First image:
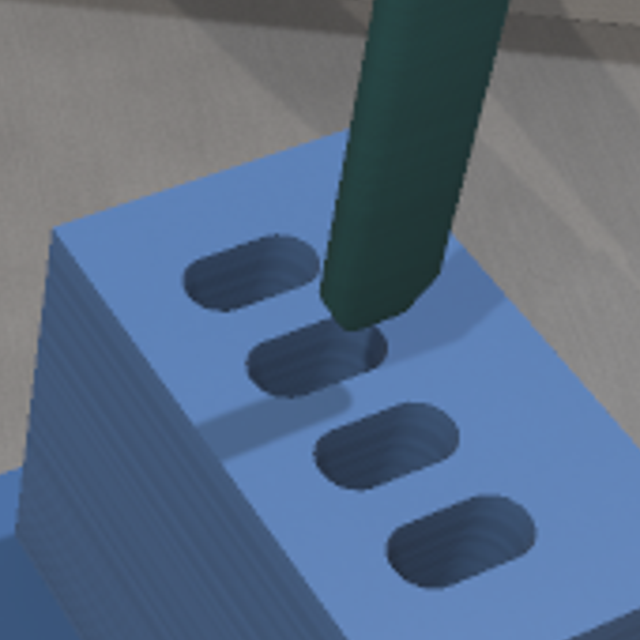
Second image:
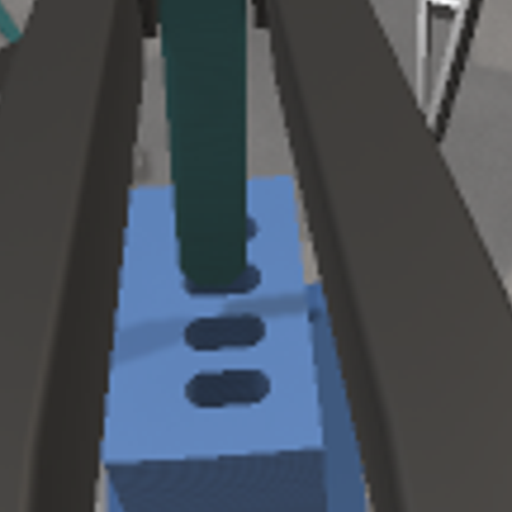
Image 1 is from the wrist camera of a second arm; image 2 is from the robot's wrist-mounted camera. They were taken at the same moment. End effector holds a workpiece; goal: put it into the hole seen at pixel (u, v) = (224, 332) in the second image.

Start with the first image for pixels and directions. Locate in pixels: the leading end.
(372, 312)
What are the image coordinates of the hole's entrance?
(317, 356)
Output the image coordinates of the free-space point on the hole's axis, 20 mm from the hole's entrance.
(364, 188)
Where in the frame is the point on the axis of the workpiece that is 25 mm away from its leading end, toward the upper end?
(423, 86)
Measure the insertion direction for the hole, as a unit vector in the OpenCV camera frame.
[-0.04, 0.62, 0.79]
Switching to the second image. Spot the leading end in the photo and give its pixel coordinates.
(213, 280)
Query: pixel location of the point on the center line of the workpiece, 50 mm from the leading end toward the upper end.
(203, 49)
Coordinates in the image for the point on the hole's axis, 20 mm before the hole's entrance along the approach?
(212, 261)
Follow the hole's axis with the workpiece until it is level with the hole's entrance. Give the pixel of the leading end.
(219, 312)
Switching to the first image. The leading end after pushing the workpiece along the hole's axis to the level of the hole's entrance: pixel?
(350, 387)
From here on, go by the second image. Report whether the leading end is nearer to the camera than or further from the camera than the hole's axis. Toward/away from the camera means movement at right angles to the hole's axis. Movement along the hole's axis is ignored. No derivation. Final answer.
further
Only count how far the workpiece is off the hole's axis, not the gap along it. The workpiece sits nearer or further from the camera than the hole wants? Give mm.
Further, 4 mm.
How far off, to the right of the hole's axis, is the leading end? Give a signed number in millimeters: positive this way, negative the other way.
0
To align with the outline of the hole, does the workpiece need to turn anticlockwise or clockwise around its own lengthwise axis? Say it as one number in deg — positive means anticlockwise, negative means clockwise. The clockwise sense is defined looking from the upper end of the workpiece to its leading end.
+2
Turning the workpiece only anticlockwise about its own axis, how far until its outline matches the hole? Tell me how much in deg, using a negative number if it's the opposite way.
+2
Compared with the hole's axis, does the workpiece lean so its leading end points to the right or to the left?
left
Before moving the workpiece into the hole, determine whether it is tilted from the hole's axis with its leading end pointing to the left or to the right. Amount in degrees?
left, 4 degrees
